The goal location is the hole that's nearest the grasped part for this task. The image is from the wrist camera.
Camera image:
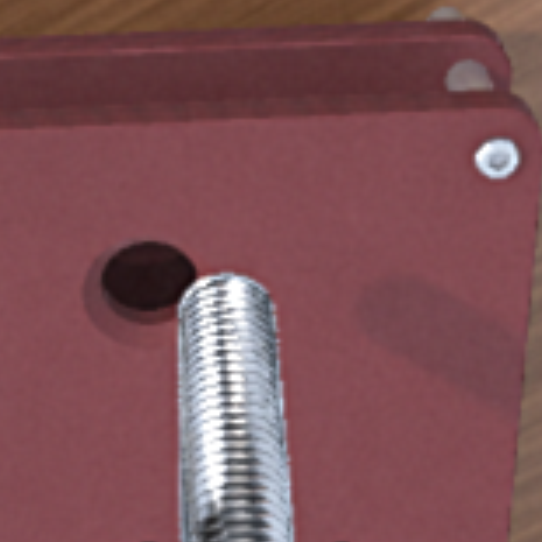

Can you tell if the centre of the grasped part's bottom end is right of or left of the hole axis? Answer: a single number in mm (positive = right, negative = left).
8.0
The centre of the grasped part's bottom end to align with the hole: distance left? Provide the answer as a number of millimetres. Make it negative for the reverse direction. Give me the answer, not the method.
8.0
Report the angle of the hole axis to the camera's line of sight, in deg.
33
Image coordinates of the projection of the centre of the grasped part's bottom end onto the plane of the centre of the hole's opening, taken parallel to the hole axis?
(214, 213)
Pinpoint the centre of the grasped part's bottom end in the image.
(226, 310)
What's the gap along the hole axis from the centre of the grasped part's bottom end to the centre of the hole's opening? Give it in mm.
19.6 mm
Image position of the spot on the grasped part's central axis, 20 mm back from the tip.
(232, 436)
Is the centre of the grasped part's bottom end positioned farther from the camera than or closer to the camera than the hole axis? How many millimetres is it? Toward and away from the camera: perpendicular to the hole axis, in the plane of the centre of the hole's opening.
9.6 mm closer
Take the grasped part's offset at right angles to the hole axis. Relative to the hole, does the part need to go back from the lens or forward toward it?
Back from the lens, 9.6 mm.
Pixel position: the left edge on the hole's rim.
(100, 297)
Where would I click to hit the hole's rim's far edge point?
(154, 334)
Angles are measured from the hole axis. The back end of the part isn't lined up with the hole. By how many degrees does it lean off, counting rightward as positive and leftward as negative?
-2°
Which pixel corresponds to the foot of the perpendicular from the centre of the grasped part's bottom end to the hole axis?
(156, 394)
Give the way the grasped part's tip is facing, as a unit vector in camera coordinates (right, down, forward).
[-0.05, -0.62, 0.78]
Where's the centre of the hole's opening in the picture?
(150, 293)
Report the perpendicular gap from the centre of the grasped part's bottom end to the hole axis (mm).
12.5
